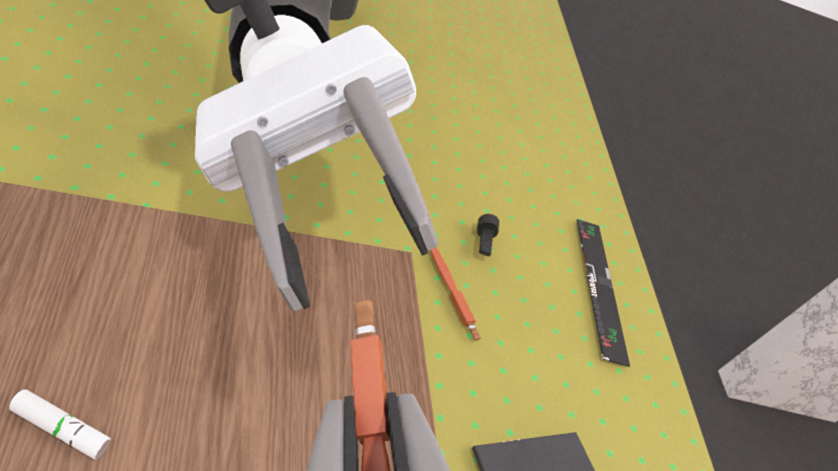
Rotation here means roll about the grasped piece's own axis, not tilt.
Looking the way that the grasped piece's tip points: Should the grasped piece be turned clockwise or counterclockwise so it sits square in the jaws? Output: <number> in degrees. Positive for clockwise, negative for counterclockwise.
11
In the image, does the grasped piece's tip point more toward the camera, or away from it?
Away
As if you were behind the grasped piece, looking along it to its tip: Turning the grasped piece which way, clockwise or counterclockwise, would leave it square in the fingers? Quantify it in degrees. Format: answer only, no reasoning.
11 degrees clockwise
